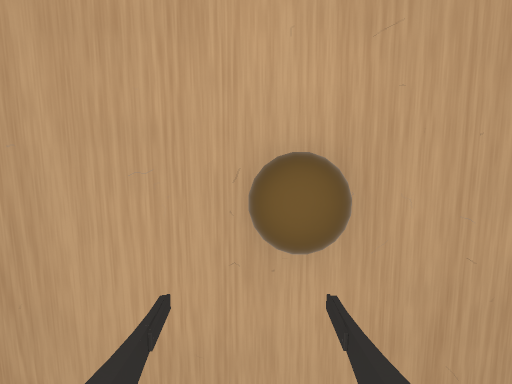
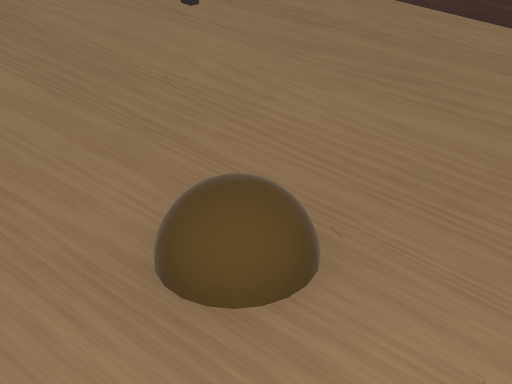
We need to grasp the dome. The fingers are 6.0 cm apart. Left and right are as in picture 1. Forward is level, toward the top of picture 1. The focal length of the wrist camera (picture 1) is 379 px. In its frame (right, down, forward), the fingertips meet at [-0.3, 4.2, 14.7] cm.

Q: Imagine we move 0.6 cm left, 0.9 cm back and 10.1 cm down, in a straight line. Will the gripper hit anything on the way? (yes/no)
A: yes

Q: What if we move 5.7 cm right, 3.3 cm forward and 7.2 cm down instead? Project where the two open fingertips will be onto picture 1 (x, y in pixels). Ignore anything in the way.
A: [296, 187] and [403, 187]

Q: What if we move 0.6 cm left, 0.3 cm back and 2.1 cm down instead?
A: [168, 285] and [304, 285]
